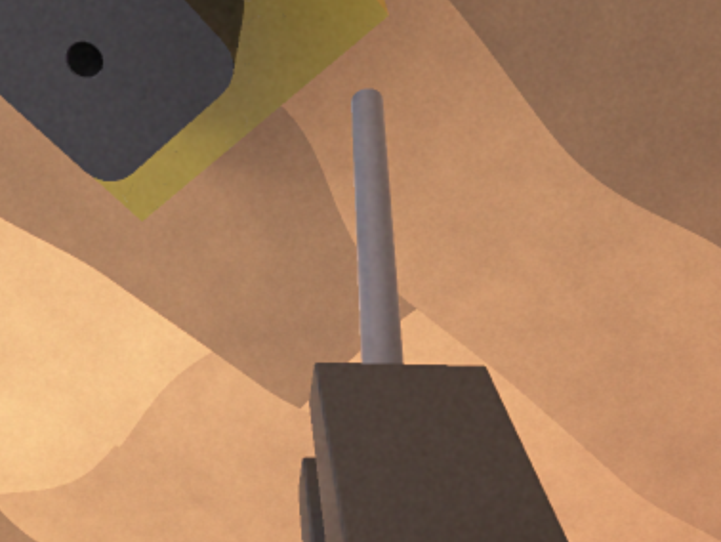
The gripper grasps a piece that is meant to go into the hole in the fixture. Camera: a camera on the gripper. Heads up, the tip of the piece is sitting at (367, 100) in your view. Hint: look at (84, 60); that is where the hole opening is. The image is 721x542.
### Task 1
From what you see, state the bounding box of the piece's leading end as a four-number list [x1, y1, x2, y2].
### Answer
[351, 87, 383, 113]
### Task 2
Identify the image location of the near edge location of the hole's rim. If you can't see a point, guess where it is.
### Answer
(86, 43)
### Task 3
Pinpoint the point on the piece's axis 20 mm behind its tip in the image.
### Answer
(373, 206)
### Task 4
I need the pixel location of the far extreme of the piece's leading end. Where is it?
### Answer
(361, 113)
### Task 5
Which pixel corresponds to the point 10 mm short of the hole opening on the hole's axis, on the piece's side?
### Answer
(69, 87)
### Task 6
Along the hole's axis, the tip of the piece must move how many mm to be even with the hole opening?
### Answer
9 mm
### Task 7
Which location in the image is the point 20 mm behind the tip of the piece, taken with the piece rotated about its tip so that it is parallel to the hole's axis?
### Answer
(378, 170)
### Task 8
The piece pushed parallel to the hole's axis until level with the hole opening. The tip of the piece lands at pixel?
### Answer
(362, 75)
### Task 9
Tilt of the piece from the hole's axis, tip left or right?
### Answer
Left
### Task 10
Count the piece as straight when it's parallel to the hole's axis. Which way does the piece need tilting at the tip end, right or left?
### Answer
Right
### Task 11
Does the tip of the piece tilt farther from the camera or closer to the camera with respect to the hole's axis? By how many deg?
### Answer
14 deg closer
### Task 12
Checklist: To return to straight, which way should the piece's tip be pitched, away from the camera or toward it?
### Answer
The tip should be pitched 14° away from the camera.
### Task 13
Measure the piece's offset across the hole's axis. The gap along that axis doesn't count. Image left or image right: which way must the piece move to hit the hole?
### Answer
Image left
